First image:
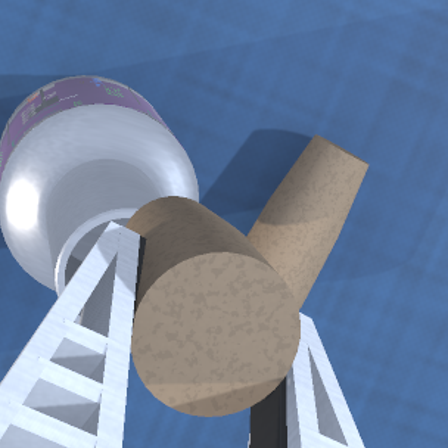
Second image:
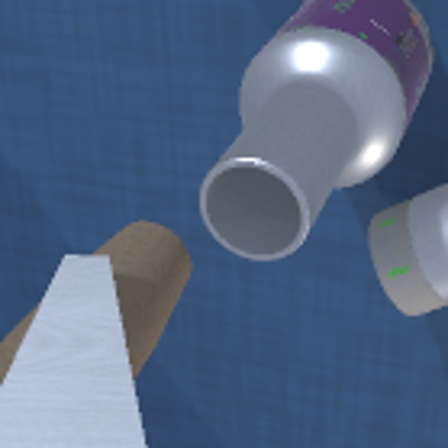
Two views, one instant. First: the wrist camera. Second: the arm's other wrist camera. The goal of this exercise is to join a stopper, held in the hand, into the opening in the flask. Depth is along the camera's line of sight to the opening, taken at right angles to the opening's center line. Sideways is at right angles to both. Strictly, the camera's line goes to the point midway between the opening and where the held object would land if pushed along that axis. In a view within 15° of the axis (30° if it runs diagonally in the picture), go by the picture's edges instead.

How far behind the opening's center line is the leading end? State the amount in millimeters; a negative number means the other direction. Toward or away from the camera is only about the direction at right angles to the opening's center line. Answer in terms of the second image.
6.7
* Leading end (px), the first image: (171, 245)
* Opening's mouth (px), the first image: (125, 275)
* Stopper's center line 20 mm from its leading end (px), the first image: (191, 284)
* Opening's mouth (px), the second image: (252, 211)
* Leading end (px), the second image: (153, 257)
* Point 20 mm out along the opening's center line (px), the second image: (217, 263)
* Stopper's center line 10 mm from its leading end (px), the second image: (130, 285)
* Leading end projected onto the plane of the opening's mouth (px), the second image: (195, 202)
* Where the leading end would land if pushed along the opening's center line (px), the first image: (154, 210)

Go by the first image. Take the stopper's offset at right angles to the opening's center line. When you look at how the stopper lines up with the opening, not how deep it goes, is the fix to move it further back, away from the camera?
Yes
